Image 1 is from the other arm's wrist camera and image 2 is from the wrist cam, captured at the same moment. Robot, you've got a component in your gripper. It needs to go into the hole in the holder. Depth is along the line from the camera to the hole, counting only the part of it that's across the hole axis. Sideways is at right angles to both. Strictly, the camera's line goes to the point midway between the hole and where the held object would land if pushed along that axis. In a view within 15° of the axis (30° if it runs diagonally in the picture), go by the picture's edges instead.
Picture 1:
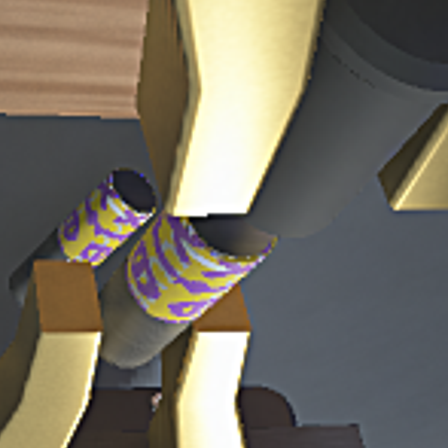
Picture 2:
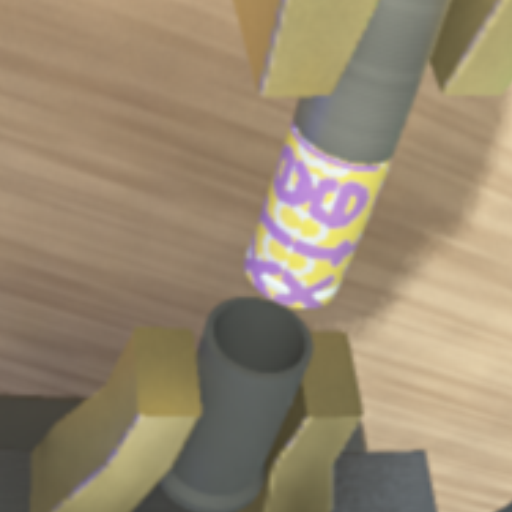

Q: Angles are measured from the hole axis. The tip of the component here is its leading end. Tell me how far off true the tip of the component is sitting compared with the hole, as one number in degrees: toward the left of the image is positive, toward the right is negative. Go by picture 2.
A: 2°
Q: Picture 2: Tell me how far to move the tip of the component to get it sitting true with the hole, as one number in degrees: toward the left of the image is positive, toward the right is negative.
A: -2°
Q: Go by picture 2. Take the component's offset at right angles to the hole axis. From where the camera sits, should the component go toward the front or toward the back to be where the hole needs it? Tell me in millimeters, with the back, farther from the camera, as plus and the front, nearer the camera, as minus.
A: -1.2 mm
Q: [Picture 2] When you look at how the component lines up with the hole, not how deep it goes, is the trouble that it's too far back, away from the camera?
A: Yes
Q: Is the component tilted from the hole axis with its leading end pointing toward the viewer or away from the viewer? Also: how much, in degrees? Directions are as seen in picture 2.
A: 3 deg toward
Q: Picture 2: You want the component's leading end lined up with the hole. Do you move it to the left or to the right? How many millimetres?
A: 1.3 mm left
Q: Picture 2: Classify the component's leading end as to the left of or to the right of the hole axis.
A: right
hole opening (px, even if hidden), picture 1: (278,170)
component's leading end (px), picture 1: (232,210)
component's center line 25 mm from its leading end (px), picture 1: (170,277)
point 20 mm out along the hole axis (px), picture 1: (226,238)
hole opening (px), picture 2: (259,336)
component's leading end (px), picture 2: (290,275)
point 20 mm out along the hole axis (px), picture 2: (294,237)
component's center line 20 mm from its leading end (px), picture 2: (333,162)
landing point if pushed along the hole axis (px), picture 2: (269,333)
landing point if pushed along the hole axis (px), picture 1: (265,166)
